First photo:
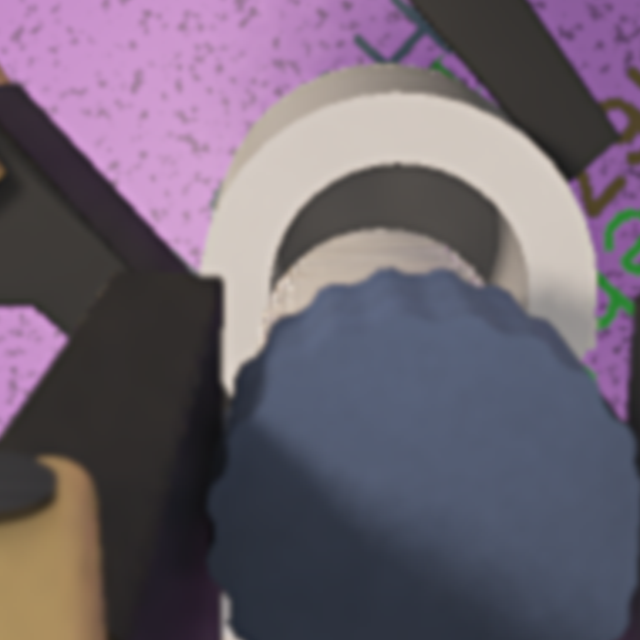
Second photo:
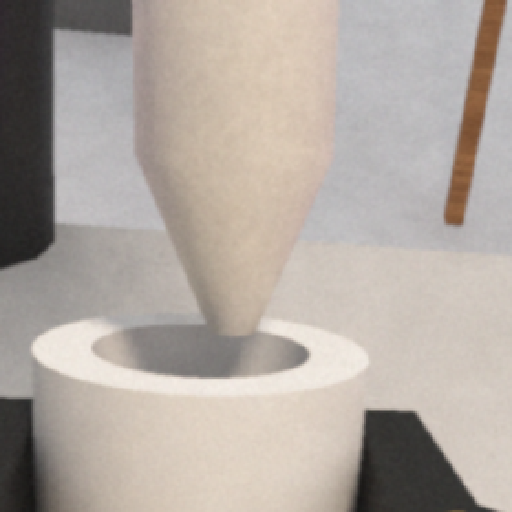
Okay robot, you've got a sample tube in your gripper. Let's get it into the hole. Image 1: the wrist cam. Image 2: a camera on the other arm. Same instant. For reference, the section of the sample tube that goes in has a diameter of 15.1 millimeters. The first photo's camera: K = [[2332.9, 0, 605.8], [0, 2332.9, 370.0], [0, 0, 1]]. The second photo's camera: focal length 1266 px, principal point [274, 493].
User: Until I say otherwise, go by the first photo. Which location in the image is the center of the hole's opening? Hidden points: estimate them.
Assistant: [400, 291]
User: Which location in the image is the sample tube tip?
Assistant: [372, 317]
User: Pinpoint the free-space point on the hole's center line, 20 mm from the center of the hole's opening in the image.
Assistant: [413, 347]
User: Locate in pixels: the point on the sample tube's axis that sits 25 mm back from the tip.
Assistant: [391, 386]
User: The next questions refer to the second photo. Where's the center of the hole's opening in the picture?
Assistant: [201, 349]
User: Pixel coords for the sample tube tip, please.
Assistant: [232, 330]
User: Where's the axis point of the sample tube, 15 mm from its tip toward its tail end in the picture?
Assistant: [234, 135]
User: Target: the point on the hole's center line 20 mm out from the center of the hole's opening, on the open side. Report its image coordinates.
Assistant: [208, 87]
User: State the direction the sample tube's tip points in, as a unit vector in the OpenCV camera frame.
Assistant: [-0.02, 0.93, 0.35]
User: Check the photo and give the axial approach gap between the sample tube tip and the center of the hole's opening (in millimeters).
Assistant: 1.7
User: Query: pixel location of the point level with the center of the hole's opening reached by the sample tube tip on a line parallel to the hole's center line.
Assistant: [231, 350]
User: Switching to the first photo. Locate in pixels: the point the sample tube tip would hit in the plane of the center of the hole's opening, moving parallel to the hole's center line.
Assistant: [371, 313]
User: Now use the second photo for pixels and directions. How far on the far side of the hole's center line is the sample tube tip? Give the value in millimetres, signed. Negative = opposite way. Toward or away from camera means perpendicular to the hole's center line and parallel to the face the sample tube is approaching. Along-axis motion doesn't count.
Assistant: -0.1
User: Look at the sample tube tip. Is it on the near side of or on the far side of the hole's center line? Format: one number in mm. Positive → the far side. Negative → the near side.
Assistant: -0.1
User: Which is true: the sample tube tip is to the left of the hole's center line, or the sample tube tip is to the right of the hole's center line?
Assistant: right
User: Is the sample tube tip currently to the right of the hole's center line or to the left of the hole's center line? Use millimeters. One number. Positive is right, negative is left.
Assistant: 2.4
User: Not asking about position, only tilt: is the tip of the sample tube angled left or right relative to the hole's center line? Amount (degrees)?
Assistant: 1° right
